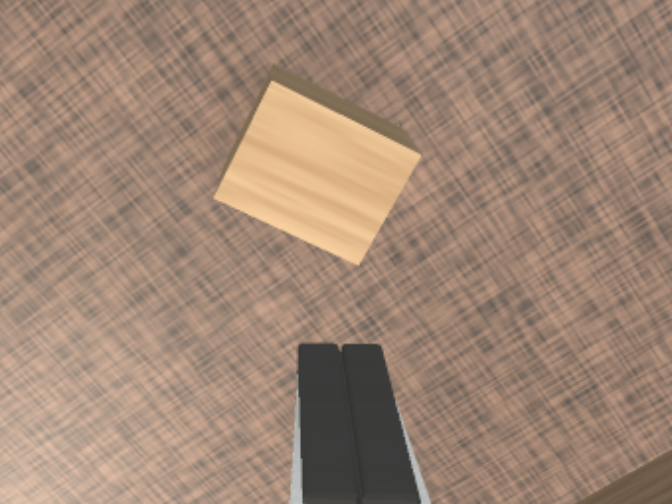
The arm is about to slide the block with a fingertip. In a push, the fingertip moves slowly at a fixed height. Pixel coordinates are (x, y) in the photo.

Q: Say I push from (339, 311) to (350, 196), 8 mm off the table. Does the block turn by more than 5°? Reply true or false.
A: true
